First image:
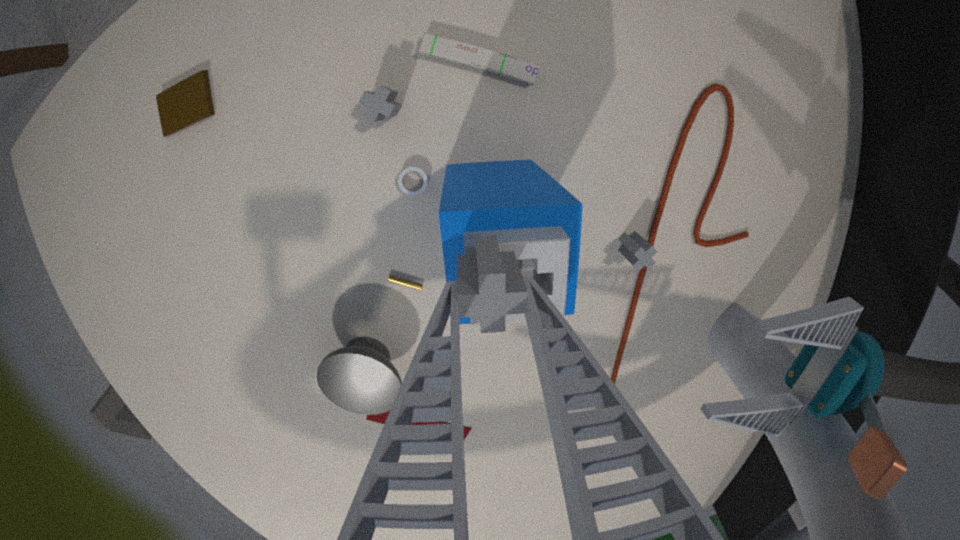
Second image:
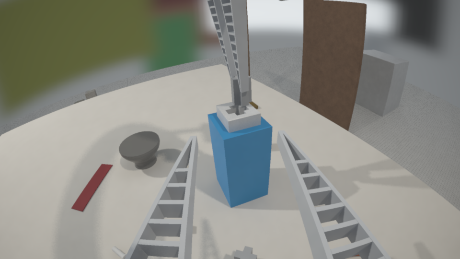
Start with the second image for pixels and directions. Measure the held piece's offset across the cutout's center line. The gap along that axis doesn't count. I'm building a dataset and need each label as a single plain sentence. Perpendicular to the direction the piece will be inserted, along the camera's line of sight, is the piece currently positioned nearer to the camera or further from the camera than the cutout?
It is positioned further from the camera.
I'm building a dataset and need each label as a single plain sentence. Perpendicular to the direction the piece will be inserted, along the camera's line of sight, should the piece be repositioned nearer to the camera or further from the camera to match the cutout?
It should be repositioned nearer to the camera.
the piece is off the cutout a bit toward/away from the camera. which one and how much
away, 19.8 mm
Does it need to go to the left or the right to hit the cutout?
left
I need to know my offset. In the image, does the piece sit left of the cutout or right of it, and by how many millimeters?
Right of it, 6.2 mm
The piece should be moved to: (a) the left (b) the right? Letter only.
a
